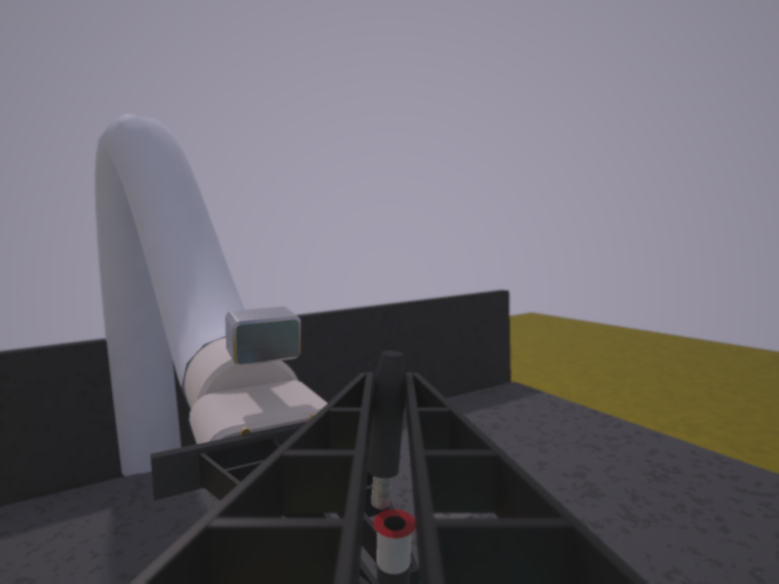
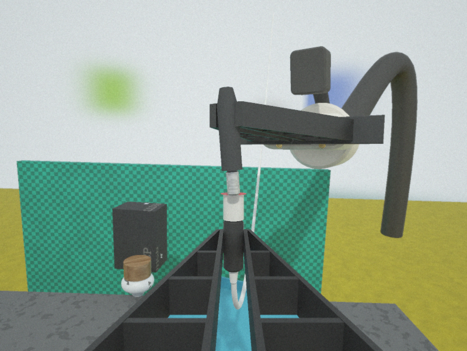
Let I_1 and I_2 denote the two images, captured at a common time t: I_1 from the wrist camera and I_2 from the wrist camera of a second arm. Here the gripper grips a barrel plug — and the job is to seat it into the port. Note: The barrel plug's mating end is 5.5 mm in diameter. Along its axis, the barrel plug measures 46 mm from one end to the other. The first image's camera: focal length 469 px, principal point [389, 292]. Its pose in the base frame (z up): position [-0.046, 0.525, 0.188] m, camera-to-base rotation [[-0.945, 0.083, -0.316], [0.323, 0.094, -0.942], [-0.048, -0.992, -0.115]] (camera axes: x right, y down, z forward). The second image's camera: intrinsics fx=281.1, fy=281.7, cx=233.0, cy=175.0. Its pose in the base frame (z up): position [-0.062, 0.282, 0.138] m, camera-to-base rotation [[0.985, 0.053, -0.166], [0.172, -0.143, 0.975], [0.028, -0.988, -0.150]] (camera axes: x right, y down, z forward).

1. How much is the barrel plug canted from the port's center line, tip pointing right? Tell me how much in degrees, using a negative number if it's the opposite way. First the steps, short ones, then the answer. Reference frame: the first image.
Tip at [380, 505]
30 mm back along its center line: [388, 407]
If it were straight, that would be at [382, 409]
The difference has a component of 5.3 px right
At about 3.55 px/mm, that's 5.3 / 3.55 = 1.5 mm
Its tail end leans asin(1.5 / 30) = 3° that way, so its tip points left
Final answer: -3

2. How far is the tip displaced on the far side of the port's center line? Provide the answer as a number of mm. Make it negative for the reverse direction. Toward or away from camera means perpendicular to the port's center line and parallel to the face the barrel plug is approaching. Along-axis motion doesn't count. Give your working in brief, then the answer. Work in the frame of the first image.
The first image: tip at [380, 505], port at [394, 523]
The second image: tip at [233, 195], port at [233, 193]
Let g be the gap along the axis, d the offset away from the first image's camera, and s the offset to the right in the first image
s ≈ -4.2 mm
In the first image it looks 4.5 mm out along the axis: 0.79 g + 0.61 d + 0.01 s = 4.5
In the second image it looks -0.6 mm out along the axis: 0.99 g - 0.1 d + 0.05 s = -0.6
Solving: g = 0.3 mm, d = 7.0 mm
Final answer: 7.0

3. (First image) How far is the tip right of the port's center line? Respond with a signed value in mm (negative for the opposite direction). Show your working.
Tip at [380, 505], port at [394, 523]
Gap along the axis ≈ 0.3 mm
Pushed straight in, it lands at [380, 506]
Its miss has a component of 14.9 px left
Scale that way ≈ 3.51 px/mm
Offset = 14.9 / 3.51 = 4.2 mm
Final answer: -4.2

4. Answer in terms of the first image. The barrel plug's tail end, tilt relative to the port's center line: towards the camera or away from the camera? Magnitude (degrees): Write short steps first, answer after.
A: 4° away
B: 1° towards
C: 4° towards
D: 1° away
If it were straight, the barrel plug would be seen about 54° from end-on
It's seen about 58° from end-on
Its tail end leans 58 - 54 = 4° away from the camera, so its tip points towards the camera
Final answer: A

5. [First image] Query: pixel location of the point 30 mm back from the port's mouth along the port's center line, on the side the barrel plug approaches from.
[398, 423]

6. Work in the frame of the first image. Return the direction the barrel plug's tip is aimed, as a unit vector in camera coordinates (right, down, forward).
[-0.08, 0.99, 0.14]

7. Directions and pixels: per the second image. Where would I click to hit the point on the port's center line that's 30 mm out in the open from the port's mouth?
[233, 128]

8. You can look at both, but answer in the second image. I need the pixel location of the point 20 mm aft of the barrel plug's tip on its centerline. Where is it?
[230, 149]

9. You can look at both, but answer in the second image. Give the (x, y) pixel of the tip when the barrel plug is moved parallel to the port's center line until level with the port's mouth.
[233, 195]

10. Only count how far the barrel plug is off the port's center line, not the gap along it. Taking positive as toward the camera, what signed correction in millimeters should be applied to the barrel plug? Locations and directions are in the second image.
-8.3 mm

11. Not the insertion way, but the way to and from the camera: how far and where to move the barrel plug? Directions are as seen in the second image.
8.3 mm farther from the camera
